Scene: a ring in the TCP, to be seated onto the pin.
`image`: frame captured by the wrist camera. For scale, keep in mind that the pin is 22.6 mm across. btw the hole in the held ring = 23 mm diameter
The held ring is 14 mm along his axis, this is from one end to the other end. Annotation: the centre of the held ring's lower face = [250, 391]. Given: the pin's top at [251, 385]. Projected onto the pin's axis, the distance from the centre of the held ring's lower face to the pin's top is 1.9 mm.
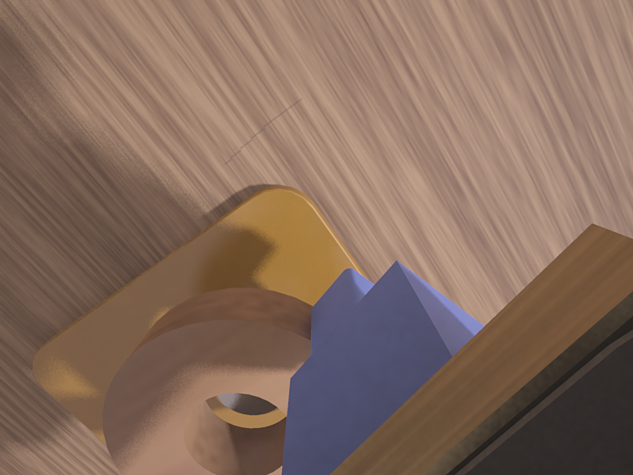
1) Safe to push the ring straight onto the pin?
Yes. It's lined up and straight, so slide it straight on.
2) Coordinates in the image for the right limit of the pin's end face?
[287, 392]
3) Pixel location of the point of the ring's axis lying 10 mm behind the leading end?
[242, 424]
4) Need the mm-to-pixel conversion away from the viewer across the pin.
3.3
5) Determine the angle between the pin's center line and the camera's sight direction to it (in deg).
42
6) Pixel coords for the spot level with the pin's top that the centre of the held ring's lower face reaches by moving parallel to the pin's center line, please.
[251, 385]
